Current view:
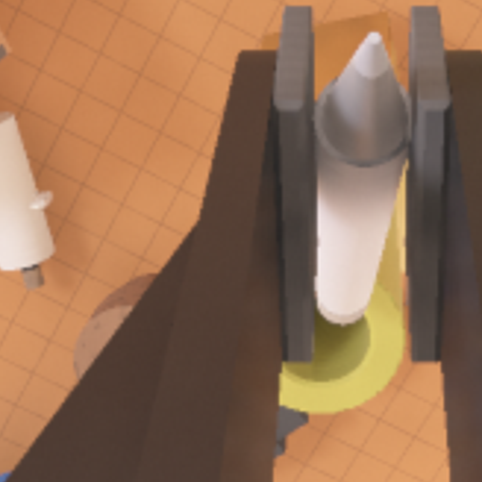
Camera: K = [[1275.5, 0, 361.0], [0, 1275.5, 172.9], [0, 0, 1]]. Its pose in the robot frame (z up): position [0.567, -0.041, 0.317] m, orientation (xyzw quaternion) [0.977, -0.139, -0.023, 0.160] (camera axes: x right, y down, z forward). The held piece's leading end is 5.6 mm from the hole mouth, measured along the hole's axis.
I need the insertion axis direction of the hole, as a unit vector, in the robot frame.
[0.00, 0.00, -1.00]
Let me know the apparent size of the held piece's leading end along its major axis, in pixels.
38 px
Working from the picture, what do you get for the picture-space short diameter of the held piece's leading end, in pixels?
37 px
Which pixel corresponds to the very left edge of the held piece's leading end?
[323, 297]
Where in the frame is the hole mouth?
[320, 339]
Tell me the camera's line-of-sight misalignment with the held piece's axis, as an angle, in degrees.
8°
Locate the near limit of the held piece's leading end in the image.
[343, 280]
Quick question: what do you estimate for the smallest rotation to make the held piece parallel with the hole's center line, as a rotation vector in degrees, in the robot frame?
[31, -11, 0]
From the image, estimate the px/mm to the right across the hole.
6.9
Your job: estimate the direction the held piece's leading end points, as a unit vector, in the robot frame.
[-0.18, -0.51, -0.84]
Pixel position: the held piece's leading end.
[342, 298]
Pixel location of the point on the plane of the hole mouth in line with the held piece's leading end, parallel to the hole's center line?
[343, 282]
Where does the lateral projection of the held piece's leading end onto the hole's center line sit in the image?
[319, 356]
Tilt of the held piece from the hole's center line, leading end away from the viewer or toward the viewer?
away
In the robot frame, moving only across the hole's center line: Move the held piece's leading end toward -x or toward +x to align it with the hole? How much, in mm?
-x, 6 mm
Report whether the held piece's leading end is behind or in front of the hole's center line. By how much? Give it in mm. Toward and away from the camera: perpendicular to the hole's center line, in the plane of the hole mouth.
in front, 9 mm
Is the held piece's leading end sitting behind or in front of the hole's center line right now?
in front
